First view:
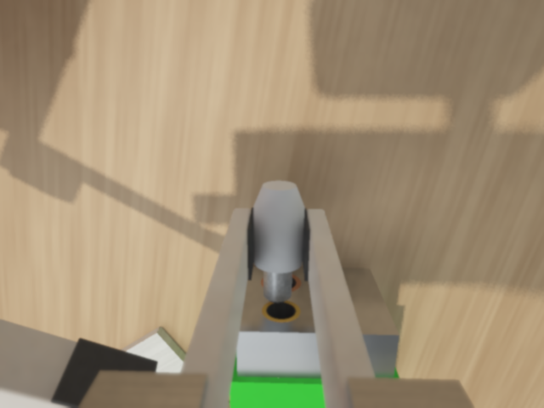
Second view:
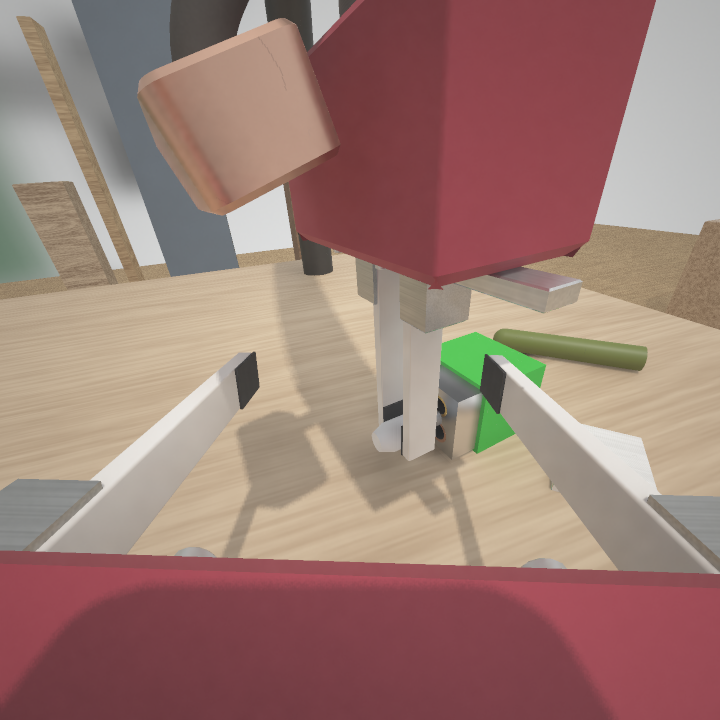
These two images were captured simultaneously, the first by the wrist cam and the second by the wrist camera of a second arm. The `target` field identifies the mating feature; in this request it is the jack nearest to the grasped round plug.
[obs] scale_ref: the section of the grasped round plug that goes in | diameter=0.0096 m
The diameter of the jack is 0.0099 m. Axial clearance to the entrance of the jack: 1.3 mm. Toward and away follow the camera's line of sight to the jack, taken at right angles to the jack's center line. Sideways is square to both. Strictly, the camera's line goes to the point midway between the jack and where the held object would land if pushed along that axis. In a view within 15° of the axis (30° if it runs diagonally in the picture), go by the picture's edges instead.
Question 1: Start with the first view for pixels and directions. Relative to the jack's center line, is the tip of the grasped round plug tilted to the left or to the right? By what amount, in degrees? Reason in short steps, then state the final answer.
Tip at (277, 297)
30 mm back along its center line: (278, 216)
If it were straight, that would be at (278, 216)
The difference has a component of 0.7 px to the right
At about 3.15 px/mm, that's 0.7 / 3.15 = 0.2 mm
Its rear end leans asin(0.2 / 30) = 0° that way
Answer: 0°
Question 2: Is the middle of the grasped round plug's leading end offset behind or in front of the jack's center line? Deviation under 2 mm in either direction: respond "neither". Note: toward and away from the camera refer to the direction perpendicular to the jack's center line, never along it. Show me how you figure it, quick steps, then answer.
The first view: tip at (277, 297), jack at (281, 310)
The second view: tip at (438, 415), jack at (439, 405)
Let g be the gap along the axis, d the offset away from the first view's camera, and s the offset to the right in the first view
s ≈ -1.3 mm
In the first view it looks 4.3 mm out along the axis: 0.83 g + 0.56 d = 4.3
In the second view it looks 4.8 mm across the axis (down is positive): 0.68 d - 0.73 s = 4.8
Solving: g = 1.4 mm, d = 5.7 mm
Answer: behind
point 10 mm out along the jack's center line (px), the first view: (281, 284)
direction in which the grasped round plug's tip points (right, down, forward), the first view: [-0.01, 0.94, 0.34]
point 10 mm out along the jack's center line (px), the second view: (424, 411)
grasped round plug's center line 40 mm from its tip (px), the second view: (376, 442)
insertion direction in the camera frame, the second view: [0.89, -0.28, 0.37]
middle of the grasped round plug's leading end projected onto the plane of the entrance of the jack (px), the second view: (440, 414)
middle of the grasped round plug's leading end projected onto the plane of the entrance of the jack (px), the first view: (277, 301)
